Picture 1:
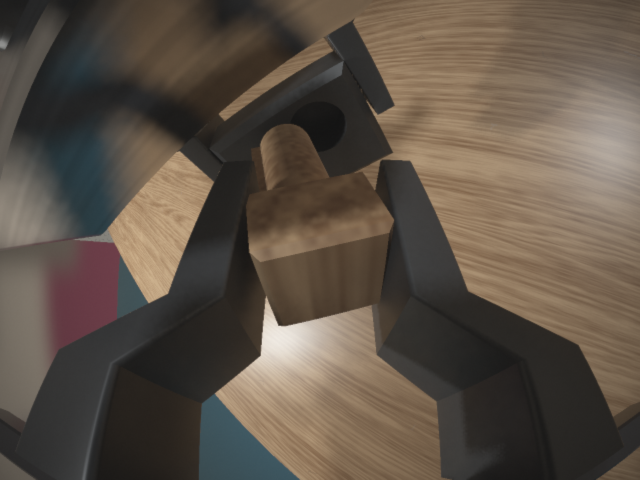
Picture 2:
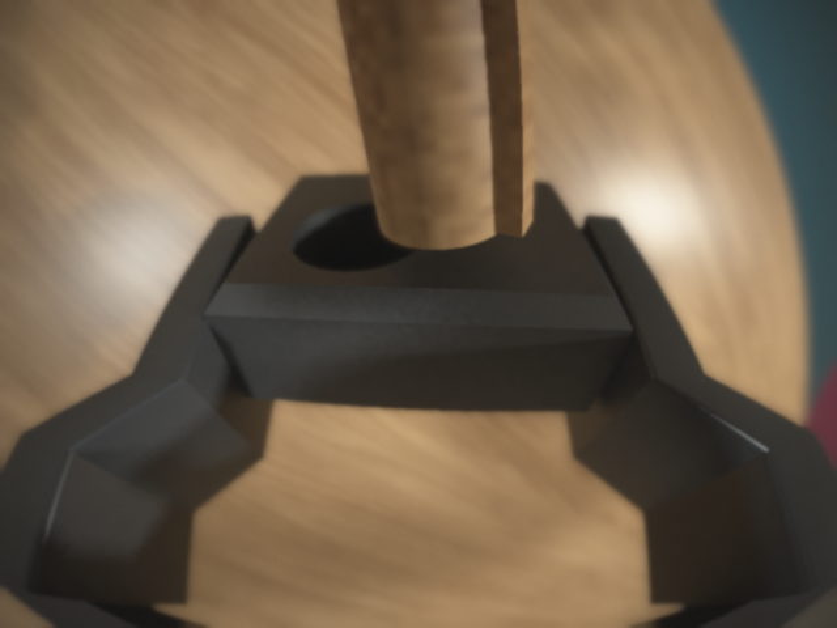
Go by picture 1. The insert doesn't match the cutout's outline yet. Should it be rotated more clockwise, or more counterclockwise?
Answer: It should be rotated more counterclockwise.

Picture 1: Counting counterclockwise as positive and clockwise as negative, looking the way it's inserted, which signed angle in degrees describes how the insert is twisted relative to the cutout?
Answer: -27°

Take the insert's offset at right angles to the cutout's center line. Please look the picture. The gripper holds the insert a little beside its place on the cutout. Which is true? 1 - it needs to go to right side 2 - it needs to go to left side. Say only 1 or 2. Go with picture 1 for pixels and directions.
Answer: 1

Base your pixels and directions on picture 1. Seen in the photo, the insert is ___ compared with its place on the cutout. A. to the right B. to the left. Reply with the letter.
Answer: B

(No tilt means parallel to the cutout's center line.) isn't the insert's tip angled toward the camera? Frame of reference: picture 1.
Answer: no

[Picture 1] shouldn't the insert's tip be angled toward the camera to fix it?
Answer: yes

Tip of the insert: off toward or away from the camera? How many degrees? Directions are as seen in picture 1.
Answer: Away, 3°

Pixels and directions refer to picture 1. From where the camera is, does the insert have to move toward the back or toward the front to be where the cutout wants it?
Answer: front

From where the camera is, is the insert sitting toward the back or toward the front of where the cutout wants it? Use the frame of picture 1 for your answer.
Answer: back

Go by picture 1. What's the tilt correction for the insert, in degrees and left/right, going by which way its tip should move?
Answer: 7° right

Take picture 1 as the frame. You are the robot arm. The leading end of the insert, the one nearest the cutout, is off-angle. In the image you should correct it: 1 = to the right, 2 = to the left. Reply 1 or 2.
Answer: 1

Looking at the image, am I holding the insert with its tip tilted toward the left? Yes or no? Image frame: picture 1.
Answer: Yes
